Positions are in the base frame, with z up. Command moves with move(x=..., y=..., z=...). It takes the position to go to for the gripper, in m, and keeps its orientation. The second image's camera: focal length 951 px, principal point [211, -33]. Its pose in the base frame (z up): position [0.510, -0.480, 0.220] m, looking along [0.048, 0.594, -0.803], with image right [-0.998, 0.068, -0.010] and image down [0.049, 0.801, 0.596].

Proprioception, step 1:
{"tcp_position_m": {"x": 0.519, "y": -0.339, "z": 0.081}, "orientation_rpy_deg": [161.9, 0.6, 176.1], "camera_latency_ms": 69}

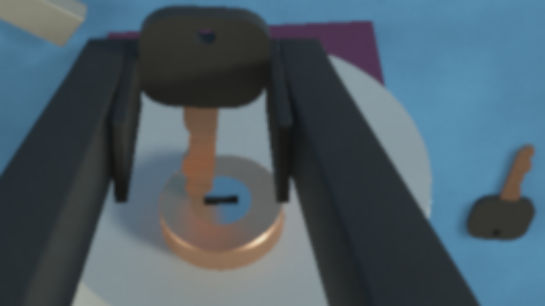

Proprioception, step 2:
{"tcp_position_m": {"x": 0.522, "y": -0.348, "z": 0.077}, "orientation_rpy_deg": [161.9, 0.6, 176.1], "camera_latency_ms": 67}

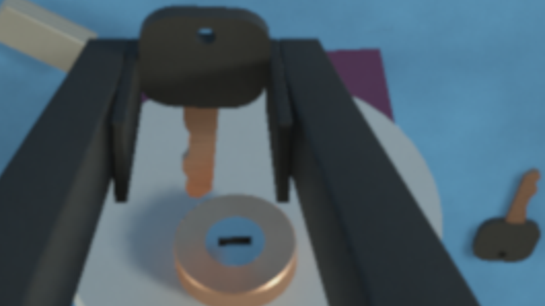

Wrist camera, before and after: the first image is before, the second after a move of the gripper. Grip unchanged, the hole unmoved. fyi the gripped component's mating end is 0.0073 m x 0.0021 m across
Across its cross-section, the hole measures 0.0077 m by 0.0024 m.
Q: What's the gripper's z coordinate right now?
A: 0.077 m
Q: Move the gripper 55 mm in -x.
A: move(x=0.467, y=-0.348, z=0.077)
